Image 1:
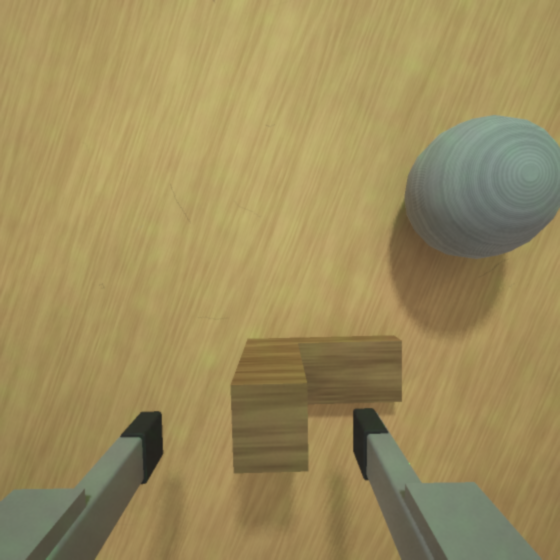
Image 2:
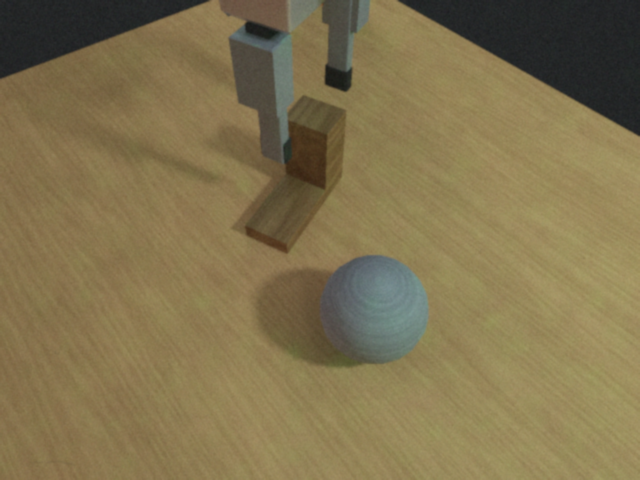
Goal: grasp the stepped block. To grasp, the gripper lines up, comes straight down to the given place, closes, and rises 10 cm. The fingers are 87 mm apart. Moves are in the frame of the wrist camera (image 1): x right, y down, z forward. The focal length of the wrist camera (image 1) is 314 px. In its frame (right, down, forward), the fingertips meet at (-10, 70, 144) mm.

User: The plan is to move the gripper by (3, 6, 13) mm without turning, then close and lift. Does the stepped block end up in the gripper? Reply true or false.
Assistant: true
